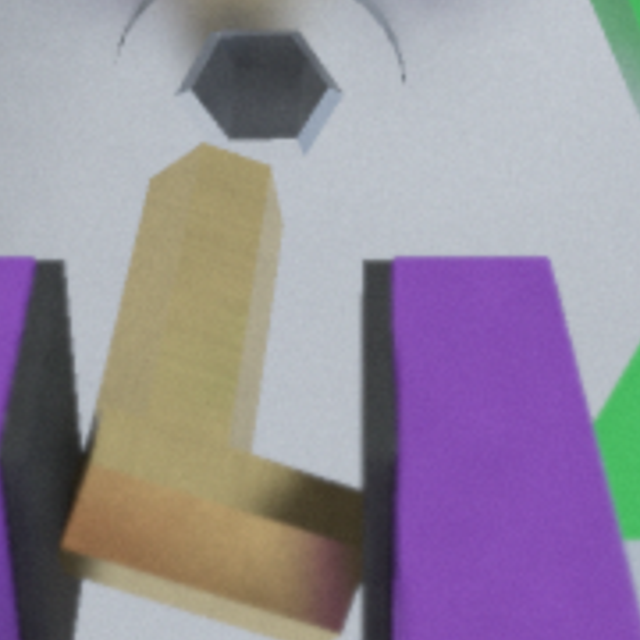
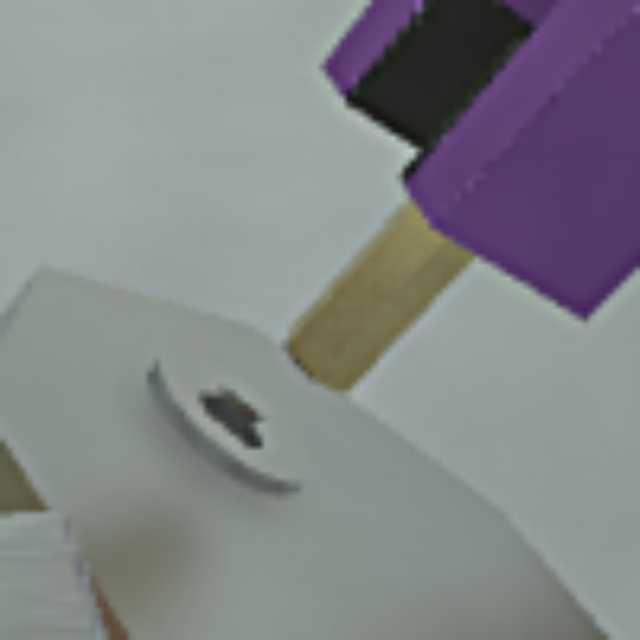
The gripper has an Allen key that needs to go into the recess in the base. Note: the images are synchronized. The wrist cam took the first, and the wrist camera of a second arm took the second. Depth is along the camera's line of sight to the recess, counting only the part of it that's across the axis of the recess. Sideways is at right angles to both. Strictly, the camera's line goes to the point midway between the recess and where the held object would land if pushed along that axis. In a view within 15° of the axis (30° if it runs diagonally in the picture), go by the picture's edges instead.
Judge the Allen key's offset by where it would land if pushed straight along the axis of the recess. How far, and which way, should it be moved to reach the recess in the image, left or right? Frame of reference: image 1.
2 mm right
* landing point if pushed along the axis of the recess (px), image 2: (253, 433)
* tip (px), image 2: (313, 365)
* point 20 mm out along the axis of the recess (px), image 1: (241, 261)
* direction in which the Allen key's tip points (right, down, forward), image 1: [0.06, -0.57, 0.82]
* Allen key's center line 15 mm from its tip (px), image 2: (409, 261)
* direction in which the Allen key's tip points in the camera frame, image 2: [-0.55, 0.71, 0.45]
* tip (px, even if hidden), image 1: (218, 197)
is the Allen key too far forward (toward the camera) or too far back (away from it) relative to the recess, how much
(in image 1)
too far back, 2 mm
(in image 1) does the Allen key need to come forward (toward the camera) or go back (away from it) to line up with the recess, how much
forward, 2 mm
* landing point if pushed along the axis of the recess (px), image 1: (228, 117)
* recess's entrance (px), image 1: (258, 95)
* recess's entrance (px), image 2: (235, 415)
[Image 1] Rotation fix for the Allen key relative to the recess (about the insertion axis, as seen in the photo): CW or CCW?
CCW
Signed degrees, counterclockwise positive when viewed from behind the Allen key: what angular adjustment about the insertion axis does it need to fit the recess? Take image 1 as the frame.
+22.8
